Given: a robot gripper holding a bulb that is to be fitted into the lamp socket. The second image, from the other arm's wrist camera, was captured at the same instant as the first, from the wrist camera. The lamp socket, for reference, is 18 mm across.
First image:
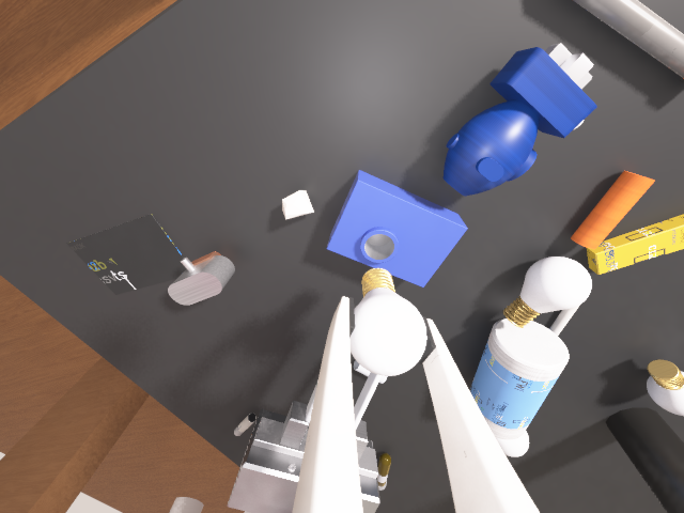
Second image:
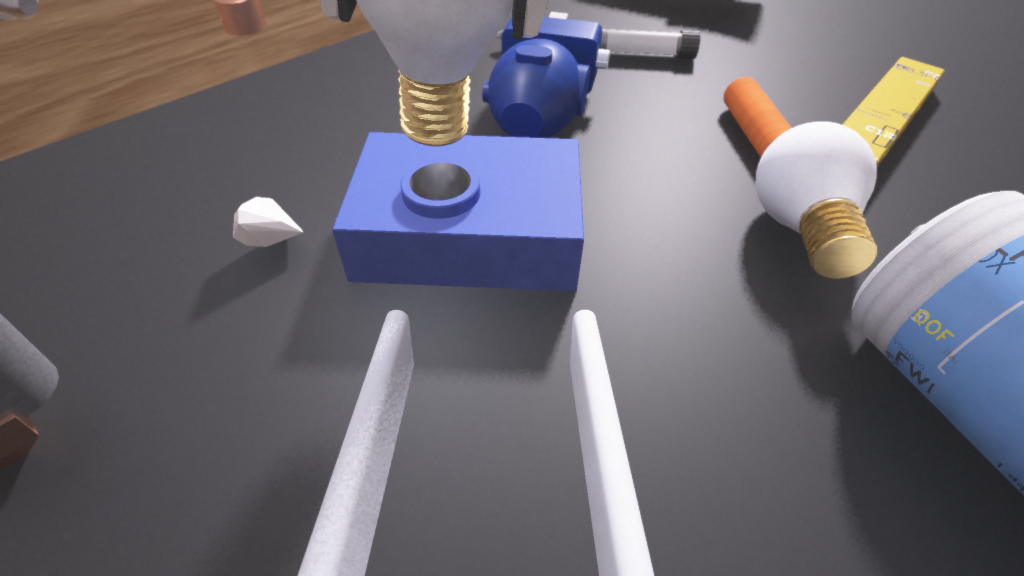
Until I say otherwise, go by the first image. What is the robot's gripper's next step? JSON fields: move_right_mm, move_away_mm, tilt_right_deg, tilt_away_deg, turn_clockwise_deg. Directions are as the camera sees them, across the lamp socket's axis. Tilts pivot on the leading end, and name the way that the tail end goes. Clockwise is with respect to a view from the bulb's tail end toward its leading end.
{"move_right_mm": 2.4, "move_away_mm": -7.4, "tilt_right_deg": -5, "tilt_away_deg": -3, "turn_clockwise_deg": 0}
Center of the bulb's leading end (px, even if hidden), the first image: (376, 279)
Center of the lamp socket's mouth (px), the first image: (379, 247)
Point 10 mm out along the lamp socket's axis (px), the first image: (379, 255)
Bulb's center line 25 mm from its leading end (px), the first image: (382, 312)
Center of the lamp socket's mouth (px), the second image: (440, 180)
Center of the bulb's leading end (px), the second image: (434, 128)
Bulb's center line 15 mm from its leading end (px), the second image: (434, 73)
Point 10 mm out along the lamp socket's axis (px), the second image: (437, 152)
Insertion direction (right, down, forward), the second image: [-0.01, 0.67, 0.74]
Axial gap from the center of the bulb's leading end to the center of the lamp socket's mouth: 22 mm
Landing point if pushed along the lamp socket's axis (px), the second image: (441, 197)
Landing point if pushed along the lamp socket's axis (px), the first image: (375, 257)
